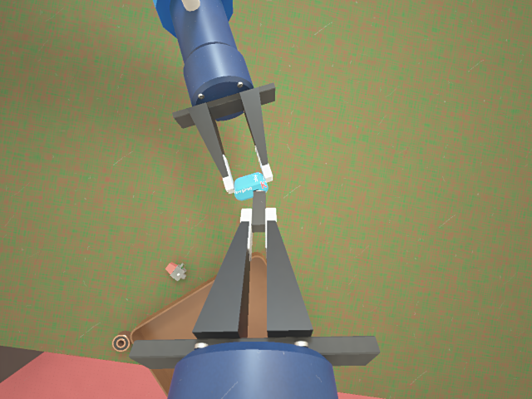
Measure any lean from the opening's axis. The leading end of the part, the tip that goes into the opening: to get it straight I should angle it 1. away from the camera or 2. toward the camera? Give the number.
1
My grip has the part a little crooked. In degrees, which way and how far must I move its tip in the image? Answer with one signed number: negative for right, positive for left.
12°
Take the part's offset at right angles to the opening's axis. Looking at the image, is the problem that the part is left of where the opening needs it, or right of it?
It's right of it.
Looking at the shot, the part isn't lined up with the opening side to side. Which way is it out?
Right
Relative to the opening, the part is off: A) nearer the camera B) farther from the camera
A
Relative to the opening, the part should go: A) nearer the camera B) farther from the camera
B
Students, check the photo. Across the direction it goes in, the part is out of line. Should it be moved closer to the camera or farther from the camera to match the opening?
Farther
